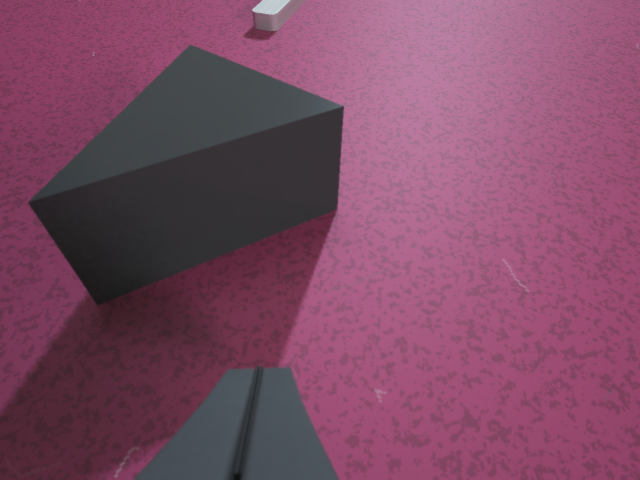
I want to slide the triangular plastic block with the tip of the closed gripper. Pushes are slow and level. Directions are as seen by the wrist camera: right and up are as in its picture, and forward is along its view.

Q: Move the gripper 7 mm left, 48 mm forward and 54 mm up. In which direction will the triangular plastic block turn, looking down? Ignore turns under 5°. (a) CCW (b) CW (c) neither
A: a

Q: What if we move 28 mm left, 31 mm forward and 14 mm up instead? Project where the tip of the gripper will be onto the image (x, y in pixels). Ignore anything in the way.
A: (177, 301)

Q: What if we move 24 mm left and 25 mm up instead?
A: (153, 269)

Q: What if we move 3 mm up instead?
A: (260, 368)
